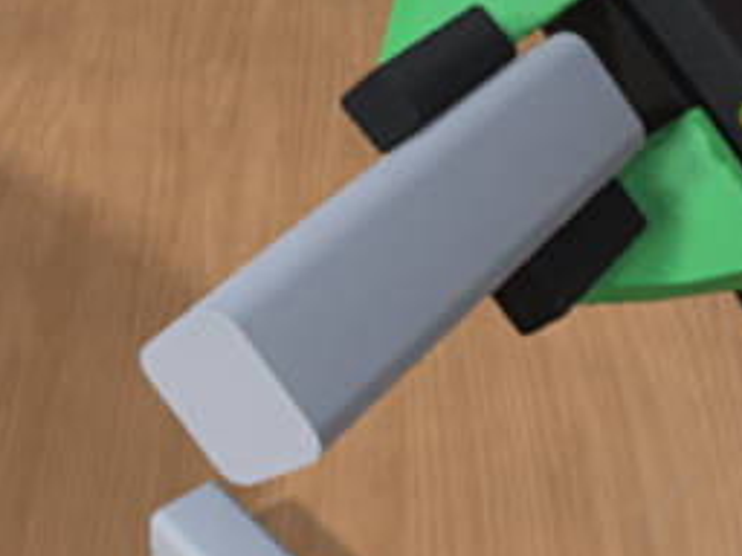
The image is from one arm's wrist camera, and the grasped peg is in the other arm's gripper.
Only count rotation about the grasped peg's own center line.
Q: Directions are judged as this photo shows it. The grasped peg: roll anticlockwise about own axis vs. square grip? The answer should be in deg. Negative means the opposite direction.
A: -5
